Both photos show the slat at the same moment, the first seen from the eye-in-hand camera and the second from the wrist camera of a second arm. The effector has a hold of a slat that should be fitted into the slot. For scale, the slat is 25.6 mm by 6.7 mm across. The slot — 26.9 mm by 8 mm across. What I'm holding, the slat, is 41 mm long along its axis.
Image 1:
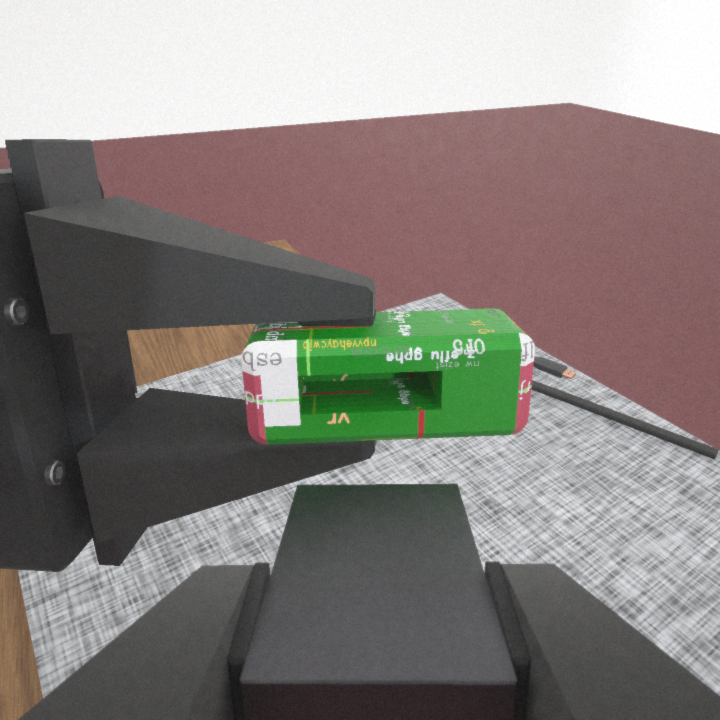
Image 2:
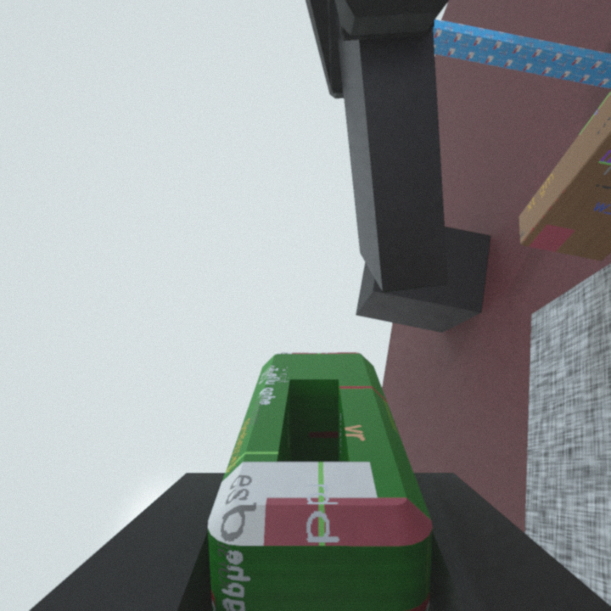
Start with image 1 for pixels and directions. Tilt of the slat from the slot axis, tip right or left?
right
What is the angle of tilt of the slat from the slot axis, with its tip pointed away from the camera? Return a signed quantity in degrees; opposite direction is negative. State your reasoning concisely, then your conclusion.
Tip at (377, 502)
30 mm back along its center line: (377, 632)
If it were straight, that would be at (396, 657)
The difference has a component of 24.8 px closer to the camera
At about 6.77 px/mm, that's 24.8 / 6.77 = 3.7 mm
Its back end leans asin(3.7 / 30) = 7° that way, so its tip points farther from the camera
Answer: 7
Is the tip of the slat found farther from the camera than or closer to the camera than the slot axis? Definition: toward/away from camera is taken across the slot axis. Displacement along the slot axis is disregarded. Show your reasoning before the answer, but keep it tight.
Image 1: tip at (377, 502), slot at (370, 392)
Image 2: tip at (395, 266), slot at (313, 412)
Let g be the gap along the axis, d the offset away from image 1's camera, and s the offset to the right in image 1
s ≈ -1.4 mm
In image 1 it looks 17.7 mm out along the axis: 0.41 g + 0.91 d + 0.01 s = 17.7
In image 2 it looks 18.1 mm out along the axis: 0.92 g + 0.04 d + 0.39 s = 18.1
Solving: g = 19.8 mm, d = 10.5 mm
Answer: farther
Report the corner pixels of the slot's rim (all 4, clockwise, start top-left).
(297, 375), (442, 370), (441, 409), (299, 414)
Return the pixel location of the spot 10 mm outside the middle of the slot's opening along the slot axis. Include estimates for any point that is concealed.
(374, 416)
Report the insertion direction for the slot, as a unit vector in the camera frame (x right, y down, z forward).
[-0.04, -0.35, 0.94]
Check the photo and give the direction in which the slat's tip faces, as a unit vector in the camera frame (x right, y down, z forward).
[0.03, -0.24, 0.97]
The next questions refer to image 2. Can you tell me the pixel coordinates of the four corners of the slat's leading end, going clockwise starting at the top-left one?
(359, 254), (403, 248), (448, 285), (382, 293)
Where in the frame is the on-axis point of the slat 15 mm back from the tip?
(384, 144)
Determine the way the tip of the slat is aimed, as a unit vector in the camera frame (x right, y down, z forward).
[0.13, 0.96, 0.25]
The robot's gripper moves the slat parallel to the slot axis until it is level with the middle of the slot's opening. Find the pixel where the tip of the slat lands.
(392, 413)
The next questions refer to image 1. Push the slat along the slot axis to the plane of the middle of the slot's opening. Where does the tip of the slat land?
(369, 443)
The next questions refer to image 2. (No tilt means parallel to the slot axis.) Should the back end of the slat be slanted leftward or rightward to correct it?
It should be slanted rightward.
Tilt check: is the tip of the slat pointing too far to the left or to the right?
right
